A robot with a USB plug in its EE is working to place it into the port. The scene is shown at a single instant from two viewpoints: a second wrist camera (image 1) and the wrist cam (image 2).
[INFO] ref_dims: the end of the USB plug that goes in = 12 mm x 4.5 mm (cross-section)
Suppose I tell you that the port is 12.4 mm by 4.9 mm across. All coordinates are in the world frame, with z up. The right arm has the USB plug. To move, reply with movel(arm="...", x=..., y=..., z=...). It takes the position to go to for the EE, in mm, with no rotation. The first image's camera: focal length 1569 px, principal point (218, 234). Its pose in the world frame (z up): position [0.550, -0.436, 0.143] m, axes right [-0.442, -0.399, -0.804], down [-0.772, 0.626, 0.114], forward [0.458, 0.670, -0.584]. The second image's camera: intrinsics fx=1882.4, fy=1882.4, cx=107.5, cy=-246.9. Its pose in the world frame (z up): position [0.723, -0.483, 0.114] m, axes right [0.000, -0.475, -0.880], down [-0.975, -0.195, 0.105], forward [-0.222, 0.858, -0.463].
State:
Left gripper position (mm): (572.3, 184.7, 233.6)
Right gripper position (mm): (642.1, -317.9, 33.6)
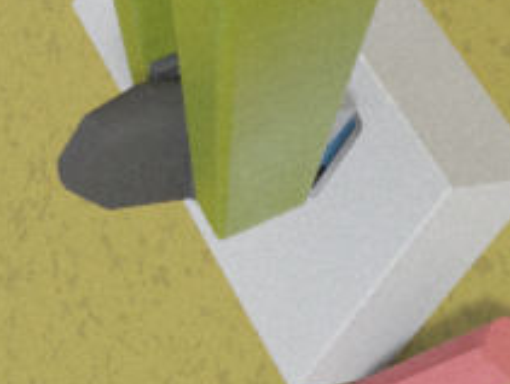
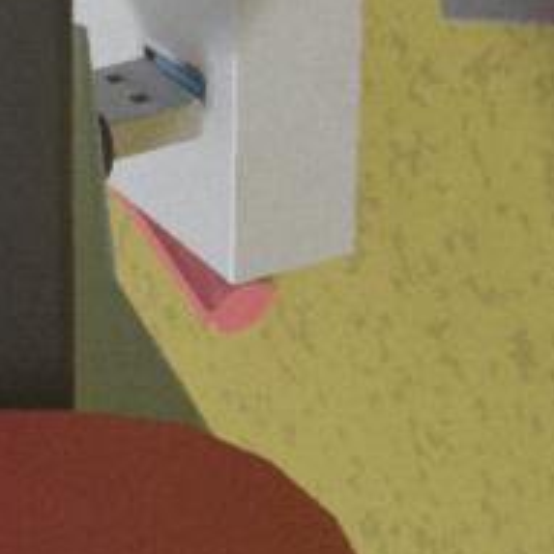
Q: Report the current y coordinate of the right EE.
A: -317.9
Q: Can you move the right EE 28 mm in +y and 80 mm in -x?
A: movel(arm="right", x=562.1, y=-289.9, z=33.6)
